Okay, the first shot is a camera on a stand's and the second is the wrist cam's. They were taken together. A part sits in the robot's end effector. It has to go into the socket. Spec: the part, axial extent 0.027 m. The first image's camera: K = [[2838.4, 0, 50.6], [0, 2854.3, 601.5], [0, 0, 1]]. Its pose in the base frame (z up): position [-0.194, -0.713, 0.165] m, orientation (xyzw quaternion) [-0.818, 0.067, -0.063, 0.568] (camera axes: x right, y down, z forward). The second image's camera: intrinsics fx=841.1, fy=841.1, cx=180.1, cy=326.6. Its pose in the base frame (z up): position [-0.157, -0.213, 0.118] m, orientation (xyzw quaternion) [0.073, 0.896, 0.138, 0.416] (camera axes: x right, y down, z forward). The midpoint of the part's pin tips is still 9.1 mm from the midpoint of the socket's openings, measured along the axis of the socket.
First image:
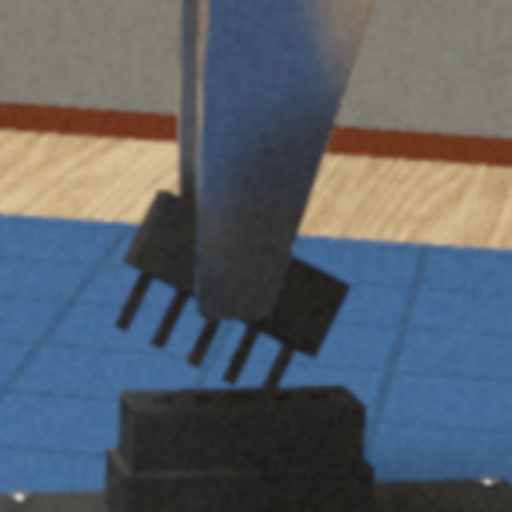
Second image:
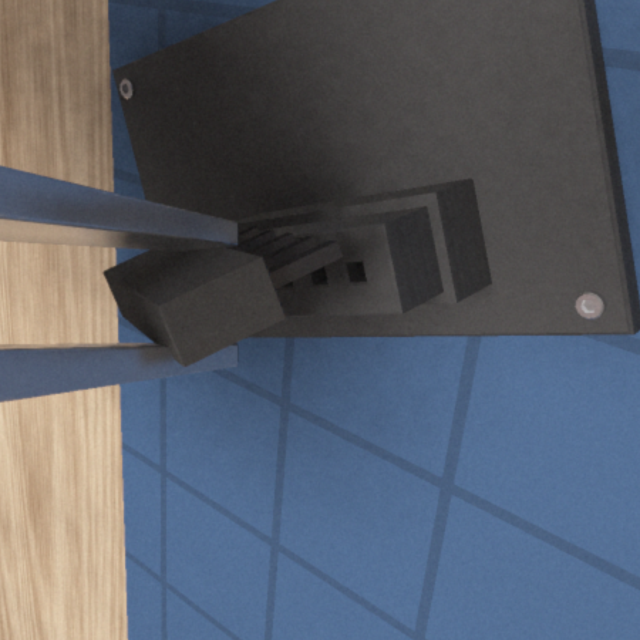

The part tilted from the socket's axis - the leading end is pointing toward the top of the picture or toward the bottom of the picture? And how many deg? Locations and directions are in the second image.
4° up

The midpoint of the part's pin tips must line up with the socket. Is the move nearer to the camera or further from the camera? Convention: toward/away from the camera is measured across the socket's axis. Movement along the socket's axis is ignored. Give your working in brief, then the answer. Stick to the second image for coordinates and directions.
The second image: leading end at (292, 239), socket at (282, 278)
The first image: leading end at (192, 365), socket at (243, 397)
Let g be the gap along the axis, d the offset away from the second image's camera, and s the offset downward in the second image
s ≈ -5.4 mm
In the second image it looks -3.8 mm out along the axis: 0.7 g + 0.72 d + 0.02 s = -3.8
In the first image it looks -10.1 mm across the axis (right is positive): 0.89 d - 0.45 s = -10.1
Solving: g = 9.2 mm, d = -14.1 mm
Answer: Further

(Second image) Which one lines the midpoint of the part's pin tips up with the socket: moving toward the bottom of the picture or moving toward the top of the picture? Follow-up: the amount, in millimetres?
5.4 mm down

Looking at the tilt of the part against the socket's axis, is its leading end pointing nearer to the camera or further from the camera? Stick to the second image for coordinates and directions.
Nearer

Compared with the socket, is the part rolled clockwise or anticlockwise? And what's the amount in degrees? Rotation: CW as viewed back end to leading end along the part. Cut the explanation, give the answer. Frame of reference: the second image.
1° clockwise
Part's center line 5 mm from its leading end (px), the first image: (203, 341)
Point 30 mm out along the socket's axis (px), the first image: (250, 248)
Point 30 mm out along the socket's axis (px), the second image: (157, 330)
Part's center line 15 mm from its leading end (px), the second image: (208, 279)
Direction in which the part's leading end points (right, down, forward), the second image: [0.89, -0.43, 0.17]
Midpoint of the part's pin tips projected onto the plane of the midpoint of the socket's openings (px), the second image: (327, 226)
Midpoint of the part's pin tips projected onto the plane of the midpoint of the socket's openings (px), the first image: (190, 410)

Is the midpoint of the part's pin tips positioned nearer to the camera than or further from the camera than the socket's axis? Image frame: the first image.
Nearer

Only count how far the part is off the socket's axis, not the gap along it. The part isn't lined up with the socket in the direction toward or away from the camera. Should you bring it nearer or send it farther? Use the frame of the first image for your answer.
Farther
